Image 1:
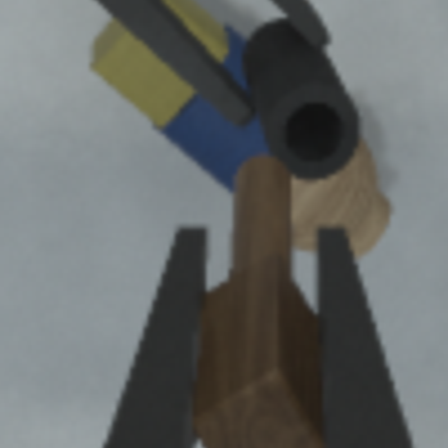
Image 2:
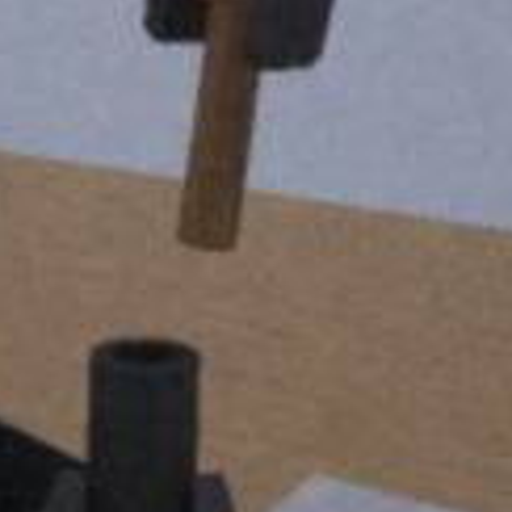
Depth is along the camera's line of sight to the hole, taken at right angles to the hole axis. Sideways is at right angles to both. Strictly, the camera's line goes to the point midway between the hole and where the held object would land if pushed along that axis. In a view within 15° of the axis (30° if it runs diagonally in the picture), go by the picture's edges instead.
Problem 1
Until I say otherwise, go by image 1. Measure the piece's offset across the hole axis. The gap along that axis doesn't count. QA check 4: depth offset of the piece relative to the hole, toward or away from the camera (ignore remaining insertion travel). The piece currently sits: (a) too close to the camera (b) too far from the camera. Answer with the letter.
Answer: a
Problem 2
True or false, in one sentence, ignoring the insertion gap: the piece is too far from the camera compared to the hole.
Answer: False, it is not too far from the camera.
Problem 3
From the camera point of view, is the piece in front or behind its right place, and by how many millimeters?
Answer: In front, 3.6 mm
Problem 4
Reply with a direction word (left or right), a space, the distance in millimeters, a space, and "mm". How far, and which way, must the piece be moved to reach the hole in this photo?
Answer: right 9.5 mm
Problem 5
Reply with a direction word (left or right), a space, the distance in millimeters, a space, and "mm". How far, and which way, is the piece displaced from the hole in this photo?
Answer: left 9.5 mm
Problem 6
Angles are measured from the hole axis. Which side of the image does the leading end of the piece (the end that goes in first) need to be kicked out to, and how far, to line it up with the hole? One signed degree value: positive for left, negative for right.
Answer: 7.9°
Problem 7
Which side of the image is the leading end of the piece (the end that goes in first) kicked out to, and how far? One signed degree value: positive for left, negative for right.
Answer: -7.9°
